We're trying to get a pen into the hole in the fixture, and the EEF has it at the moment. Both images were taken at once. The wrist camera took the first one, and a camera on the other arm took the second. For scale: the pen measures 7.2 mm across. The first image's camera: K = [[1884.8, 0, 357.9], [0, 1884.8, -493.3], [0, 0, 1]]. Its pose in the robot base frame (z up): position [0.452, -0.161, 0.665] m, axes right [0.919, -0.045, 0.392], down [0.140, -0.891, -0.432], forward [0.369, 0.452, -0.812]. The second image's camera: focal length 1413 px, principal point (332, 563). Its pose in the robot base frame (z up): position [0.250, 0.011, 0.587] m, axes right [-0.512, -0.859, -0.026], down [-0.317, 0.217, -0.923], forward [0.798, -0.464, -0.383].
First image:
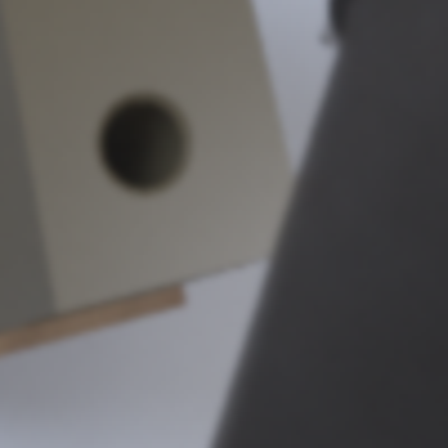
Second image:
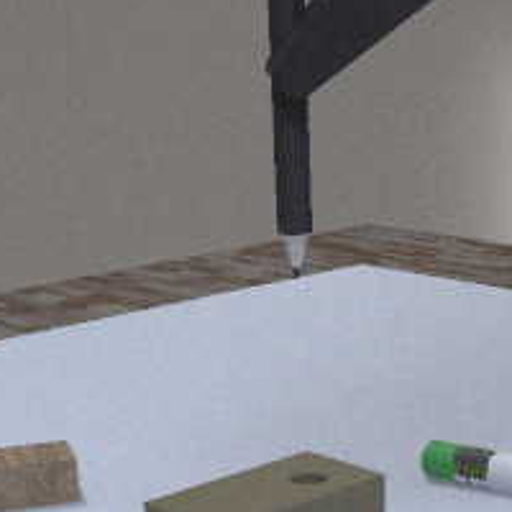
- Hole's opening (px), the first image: (145, 143)
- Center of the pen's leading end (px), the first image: (324, 40)
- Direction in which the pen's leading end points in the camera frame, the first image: [-0.38, 0.44, 0.81]
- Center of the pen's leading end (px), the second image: (296, 278)
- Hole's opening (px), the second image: (308, 477)
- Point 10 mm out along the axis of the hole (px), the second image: (307, 433)
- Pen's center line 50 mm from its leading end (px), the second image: (287, 22)
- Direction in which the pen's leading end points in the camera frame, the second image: [0.03, 0.92, 0.40]
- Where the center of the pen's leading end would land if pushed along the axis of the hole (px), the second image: (303, 477)
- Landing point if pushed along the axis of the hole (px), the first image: (150, 133)

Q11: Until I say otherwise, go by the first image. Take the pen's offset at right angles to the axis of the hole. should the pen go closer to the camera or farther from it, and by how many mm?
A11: closer to the camera, 1 mm

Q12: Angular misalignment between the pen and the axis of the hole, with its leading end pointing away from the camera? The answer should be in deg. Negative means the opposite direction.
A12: 0
